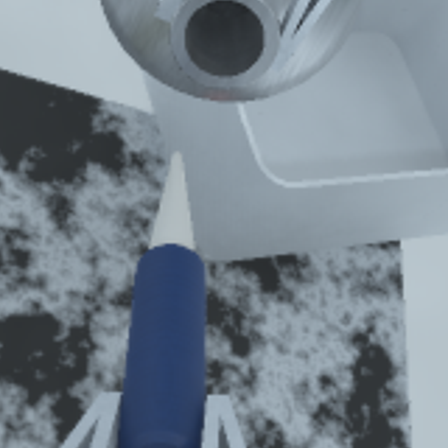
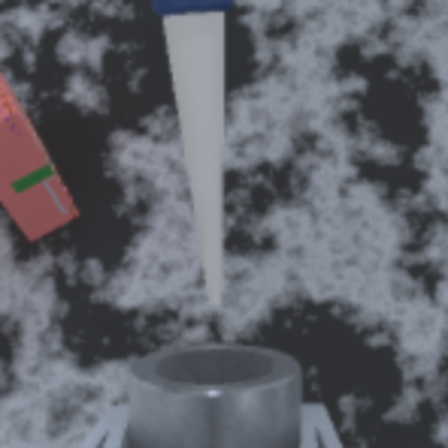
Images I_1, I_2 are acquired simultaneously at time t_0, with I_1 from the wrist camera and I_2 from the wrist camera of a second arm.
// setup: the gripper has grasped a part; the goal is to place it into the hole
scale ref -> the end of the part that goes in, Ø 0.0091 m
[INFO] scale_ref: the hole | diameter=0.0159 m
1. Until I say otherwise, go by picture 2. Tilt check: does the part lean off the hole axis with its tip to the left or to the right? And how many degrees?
Right, 4 deg
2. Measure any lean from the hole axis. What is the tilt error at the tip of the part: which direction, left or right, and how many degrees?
Right, 4°
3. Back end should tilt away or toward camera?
toward
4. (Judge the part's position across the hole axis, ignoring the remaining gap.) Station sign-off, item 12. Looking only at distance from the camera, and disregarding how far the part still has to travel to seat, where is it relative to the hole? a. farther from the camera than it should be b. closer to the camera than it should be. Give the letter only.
a
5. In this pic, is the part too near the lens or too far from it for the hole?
Too far
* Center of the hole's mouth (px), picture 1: (224, 38)
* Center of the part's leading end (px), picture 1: (177, 155)
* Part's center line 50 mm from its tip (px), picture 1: (169, 295)
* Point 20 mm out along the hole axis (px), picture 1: (221, 71)
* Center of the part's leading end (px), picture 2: (215, 304)
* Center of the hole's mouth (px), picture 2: (214, 366)
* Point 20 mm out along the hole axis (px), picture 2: (213, 209)
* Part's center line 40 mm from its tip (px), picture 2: (195, 33)
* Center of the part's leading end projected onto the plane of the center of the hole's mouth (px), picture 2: (215, 316)
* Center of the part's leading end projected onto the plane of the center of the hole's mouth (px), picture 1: (177, 152)
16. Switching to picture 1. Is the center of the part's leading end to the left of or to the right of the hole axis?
Left
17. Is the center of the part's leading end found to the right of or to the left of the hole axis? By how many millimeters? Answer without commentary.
Left, 5.9 mm
